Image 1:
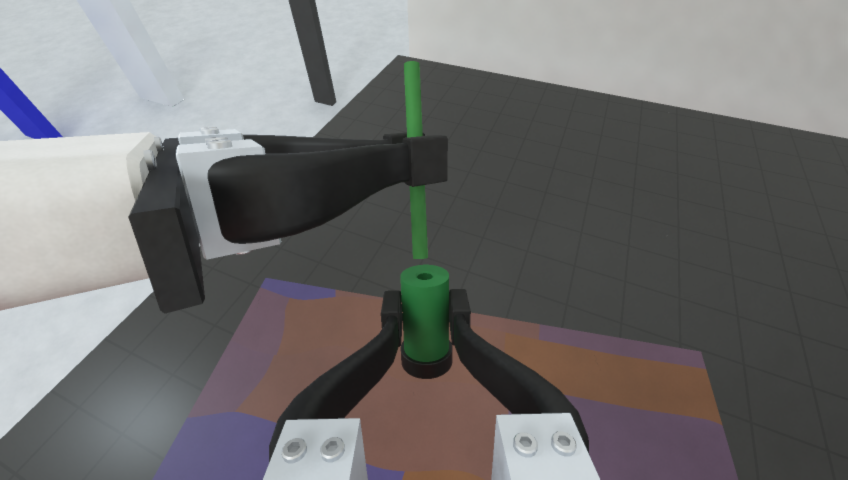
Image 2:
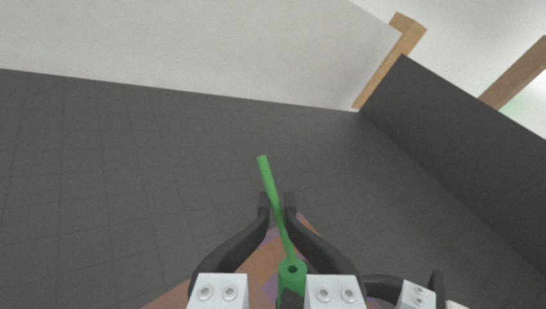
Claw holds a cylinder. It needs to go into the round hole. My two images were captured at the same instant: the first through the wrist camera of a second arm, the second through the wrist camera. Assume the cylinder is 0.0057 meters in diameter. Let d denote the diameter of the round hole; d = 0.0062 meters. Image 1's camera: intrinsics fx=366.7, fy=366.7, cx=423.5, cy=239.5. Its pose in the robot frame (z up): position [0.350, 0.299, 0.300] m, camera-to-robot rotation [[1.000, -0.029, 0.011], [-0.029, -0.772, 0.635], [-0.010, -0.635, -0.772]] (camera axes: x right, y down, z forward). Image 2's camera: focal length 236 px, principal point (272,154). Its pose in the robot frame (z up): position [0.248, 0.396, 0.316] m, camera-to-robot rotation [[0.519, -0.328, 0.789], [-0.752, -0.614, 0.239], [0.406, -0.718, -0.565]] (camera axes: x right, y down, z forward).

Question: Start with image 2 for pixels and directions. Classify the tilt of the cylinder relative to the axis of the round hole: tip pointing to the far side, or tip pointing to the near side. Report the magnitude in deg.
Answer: 7° to the near side
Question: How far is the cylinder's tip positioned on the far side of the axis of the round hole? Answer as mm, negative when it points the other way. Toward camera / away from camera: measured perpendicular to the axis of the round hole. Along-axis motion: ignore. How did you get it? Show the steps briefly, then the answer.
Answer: Image 2: tip at (292,261), round hole at (292,268)
Image 1: tip at (420,258), round hole at (424,275)
Let g be the gap along the axis, d the offset away from image 2's camera, and s the offset to the right in image 2
s ≈ 0.0 mm
In image 2 it looks 3.9 mm out along the axis: 0.67 g + 0.74 d = 3.9
In image 1 it looks -1.4 mm across the axis (right is positive): 0.9 d + 0.43 s = -1.4
Solving: g = 7.5 mm, d = -1.6 mm
Answer: -1.6
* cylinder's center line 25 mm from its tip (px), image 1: (417,190)
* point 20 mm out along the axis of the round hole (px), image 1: (423,226)
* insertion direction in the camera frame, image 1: [0.02, 0.93, 0.38]
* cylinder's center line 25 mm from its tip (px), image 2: (282,226)
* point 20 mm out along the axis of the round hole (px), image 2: (293,244)
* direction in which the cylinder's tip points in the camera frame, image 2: [0.27, 0.93, 0.23]
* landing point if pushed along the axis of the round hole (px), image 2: (292,270)
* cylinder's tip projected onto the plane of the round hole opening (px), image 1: (421,276)
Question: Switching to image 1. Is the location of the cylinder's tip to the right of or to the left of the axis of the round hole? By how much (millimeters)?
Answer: 1.4 mm left
